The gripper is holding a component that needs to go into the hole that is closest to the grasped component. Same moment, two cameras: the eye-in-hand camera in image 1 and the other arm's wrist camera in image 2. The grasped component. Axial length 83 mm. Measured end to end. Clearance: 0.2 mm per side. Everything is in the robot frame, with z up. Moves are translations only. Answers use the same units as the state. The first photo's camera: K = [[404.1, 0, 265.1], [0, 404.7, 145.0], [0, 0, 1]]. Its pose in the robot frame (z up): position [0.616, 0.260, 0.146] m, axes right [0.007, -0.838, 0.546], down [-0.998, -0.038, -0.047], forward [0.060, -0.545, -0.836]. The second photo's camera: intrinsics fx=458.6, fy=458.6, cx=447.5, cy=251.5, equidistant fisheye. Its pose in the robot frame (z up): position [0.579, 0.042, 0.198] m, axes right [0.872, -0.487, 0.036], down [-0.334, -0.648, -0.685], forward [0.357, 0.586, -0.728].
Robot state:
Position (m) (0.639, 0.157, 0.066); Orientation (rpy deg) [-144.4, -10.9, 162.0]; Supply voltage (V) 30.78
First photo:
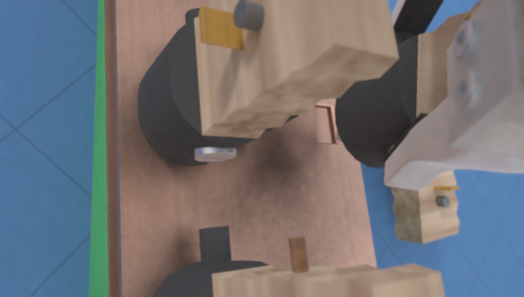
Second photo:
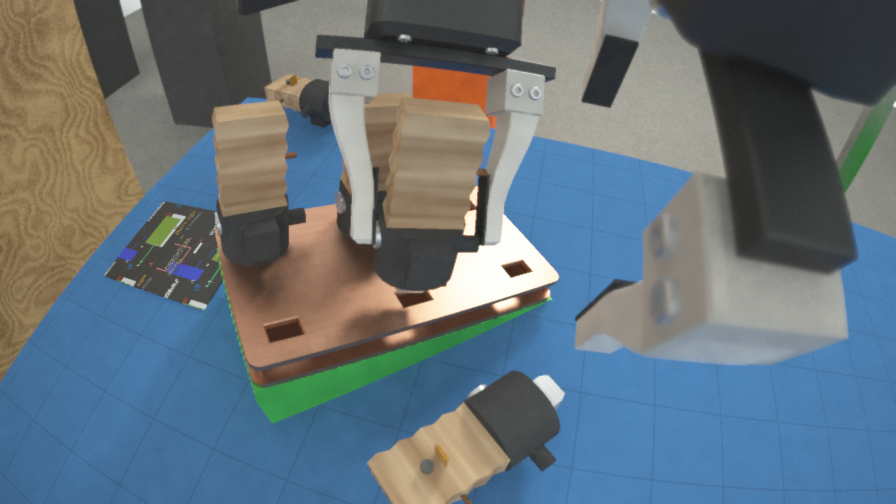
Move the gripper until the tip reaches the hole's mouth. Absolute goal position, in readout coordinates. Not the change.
(0.642, 0.158, 0.057)
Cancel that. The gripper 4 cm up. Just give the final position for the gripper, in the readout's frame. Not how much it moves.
(0.639, 0.157, 0.106)
